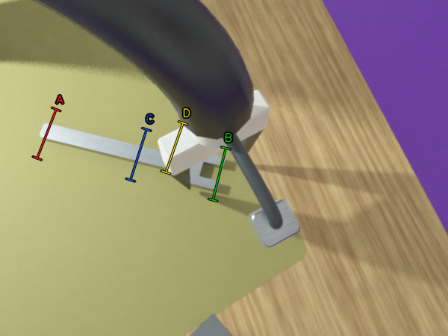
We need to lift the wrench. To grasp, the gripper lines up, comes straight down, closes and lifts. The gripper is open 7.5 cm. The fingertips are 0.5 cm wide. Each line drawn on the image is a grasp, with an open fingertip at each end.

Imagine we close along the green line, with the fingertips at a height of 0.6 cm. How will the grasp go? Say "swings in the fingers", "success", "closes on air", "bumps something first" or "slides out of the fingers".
swings in the fingers
